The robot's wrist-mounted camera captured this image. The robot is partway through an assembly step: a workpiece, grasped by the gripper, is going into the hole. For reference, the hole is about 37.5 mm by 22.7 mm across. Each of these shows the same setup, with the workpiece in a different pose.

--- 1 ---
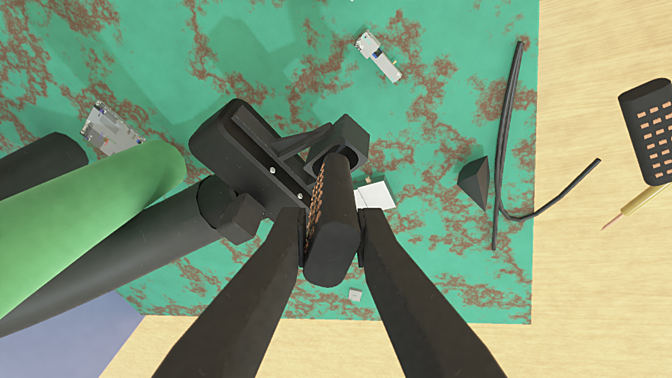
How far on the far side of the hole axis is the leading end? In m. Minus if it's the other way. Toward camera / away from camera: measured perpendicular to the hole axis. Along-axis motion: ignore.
+0.0049

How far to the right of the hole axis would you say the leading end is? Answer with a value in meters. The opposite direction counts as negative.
-0.0004

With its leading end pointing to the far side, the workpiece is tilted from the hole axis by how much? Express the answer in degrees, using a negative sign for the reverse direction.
+21
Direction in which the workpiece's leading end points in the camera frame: [-0.01, -0.38, 0.93]

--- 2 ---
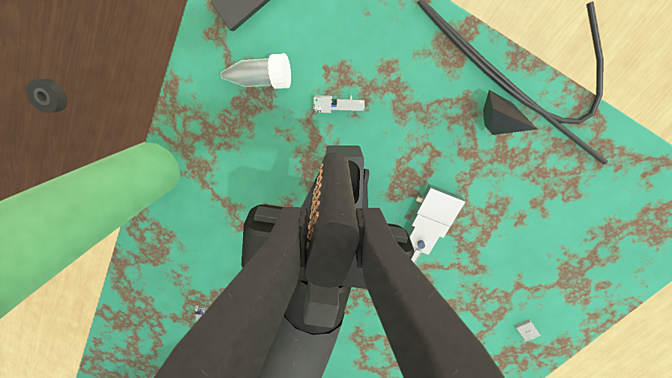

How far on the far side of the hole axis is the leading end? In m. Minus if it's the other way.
-0.0083

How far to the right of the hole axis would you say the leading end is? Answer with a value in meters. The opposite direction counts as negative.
-0.0087

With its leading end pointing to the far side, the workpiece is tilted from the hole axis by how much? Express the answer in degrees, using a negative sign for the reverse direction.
0
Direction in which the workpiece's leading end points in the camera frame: [-0.01, -0.38, 0.93]

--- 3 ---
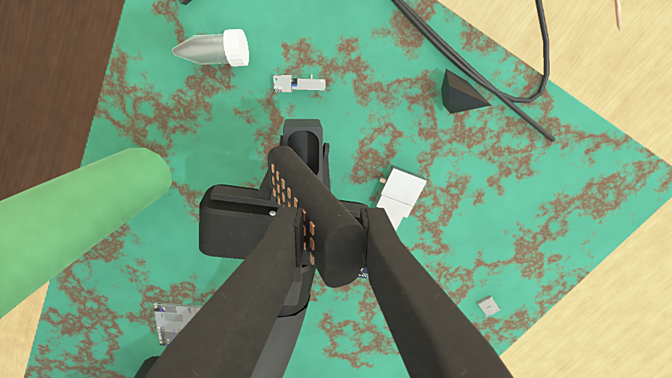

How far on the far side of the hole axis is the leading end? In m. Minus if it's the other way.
+0.0077

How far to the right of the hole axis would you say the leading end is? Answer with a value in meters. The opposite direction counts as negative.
-0.0148

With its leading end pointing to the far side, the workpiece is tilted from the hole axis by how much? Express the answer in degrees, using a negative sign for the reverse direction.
-3
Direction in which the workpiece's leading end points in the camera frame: [-0.40, -0.42, 0.81]

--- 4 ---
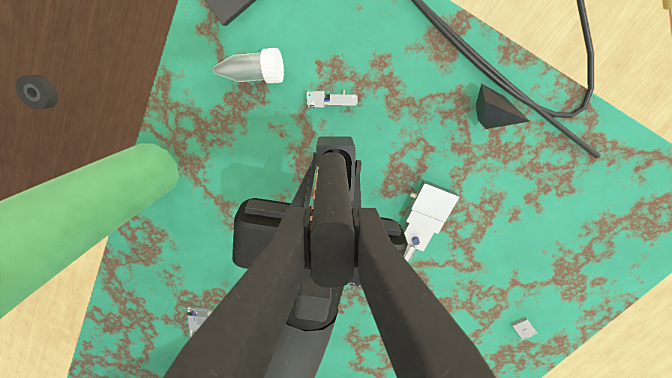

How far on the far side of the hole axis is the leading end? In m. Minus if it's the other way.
-0.0001

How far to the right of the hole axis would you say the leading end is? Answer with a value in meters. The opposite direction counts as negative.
-0.0024

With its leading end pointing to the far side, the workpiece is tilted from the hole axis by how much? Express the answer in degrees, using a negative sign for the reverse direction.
-1
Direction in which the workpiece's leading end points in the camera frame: [-0.01, -0.38, 0.93]

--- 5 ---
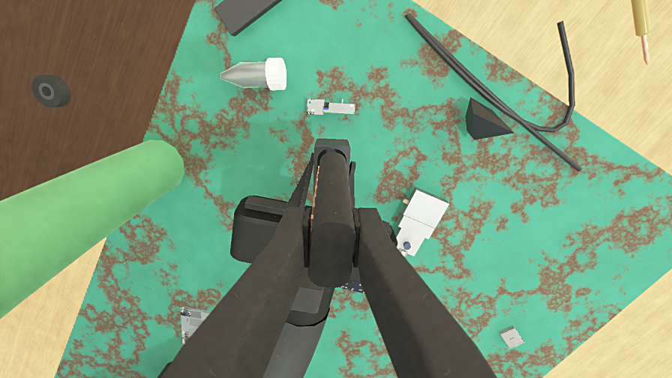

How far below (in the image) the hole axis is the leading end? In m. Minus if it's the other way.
-0.0031

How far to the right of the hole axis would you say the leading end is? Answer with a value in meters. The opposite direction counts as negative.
+0.0003

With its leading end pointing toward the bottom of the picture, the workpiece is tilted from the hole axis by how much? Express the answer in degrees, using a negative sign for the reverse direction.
-4
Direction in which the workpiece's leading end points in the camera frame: [-0.01, -0.38, 0.93]
